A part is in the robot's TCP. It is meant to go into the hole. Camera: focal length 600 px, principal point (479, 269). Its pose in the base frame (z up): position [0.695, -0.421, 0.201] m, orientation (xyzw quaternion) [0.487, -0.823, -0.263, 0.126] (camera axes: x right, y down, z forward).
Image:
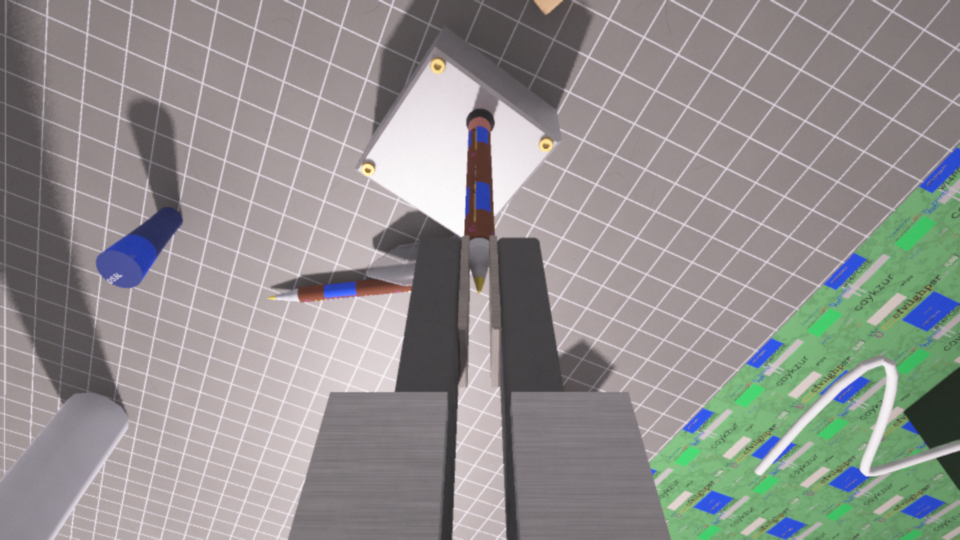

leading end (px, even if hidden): (479, 127)
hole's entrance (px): (480, 122)
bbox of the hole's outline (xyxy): [465, 108, 494, 136]
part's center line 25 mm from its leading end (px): (479, 147)
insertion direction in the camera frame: [0.05, -0.55, 0.83]
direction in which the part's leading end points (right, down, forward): [0.00, -0.55, 0.84]
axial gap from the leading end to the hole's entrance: 3 mm
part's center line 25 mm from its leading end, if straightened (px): (476, 147)
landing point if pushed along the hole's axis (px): (479, 124)
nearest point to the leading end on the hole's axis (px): (480, 124)
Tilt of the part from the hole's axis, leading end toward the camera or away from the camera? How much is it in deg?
1° away
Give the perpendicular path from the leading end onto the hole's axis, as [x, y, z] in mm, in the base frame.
[0.8, -0.8, 0.0]
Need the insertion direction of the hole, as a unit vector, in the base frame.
[0.00, 0.00, -1.00]
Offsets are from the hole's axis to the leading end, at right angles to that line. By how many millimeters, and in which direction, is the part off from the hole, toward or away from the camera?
1 mm away from the camera
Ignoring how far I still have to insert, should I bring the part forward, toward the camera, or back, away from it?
I should bring it forward.
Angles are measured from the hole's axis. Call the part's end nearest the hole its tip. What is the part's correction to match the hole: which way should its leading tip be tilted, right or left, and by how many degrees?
Right, 3 degrees
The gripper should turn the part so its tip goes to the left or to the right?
So the tip goes to the right.
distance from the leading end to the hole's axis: 1 mm
